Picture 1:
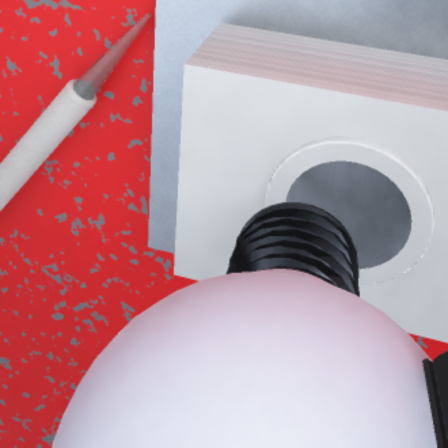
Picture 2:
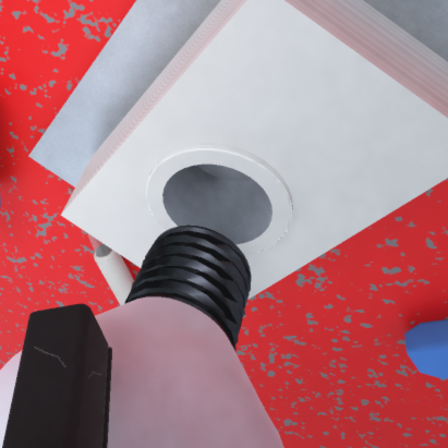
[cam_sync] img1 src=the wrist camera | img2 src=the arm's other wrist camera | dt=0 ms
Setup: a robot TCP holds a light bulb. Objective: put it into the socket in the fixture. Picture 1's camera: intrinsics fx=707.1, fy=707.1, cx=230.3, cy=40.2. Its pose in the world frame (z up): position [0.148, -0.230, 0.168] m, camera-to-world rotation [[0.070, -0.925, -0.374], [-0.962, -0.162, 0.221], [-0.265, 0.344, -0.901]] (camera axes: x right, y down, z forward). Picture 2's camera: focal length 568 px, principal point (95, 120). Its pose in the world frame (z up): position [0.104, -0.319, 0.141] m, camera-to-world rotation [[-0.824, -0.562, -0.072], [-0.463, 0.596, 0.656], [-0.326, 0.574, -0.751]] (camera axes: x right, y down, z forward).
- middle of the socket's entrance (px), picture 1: (346, 216)
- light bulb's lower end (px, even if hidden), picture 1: (295, 255)
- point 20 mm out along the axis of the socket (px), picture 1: (334, 275)
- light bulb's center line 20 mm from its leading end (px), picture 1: (288, 314)
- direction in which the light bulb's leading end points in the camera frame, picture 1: [0.16, -0.25, 0.96]
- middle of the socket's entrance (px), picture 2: (215, 206)
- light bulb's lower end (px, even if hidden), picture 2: (199, 265)
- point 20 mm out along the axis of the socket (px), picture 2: (201, 267)
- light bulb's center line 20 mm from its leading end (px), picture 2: (179, 324)
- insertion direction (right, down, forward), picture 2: [0.33, -0.57, 0.75]
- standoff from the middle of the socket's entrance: 11.7 mm
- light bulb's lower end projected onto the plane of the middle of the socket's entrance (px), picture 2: (207, 231)
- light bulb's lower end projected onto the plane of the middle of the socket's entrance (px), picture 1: (305, 222)
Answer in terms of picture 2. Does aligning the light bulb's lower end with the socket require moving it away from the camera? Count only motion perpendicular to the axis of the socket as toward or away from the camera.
no
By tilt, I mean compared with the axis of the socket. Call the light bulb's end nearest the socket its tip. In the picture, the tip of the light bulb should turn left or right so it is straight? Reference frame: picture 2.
left
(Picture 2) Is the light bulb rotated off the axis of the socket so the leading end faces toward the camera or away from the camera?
away
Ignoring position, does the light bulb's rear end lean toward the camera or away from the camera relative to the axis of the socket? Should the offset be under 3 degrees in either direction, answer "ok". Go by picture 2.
toward
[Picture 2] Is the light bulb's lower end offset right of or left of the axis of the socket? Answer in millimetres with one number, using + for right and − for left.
-0.4
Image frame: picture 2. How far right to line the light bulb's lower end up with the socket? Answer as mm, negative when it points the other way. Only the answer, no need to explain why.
0.4
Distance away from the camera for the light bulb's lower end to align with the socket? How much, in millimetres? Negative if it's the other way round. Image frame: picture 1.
-4.7
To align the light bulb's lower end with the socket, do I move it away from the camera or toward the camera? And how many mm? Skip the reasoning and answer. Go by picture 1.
4.7 mm toward
